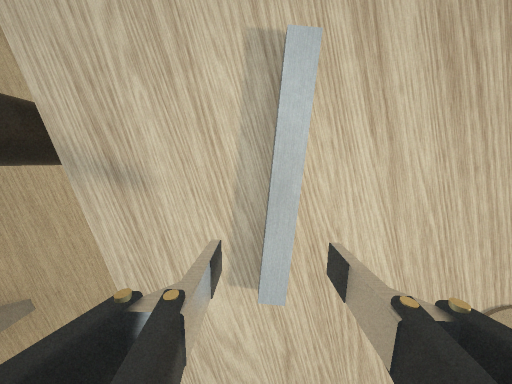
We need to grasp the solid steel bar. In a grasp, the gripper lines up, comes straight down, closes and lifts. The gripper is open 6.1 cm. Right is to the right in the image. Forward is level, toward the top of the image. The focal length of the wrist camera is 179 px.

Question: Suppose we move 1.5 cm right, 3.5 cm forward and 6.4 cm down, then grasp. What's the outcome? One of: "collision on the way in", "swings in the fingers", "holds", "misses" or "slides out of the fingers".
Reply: misses

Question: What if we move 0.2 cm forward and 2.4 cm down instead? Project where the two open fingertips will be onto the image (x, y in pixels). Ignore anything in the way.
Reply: (228, 235) and (314, 237)

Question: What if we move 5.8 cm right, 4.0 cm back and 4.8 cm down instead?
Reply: (300, 270) and (371, 272)
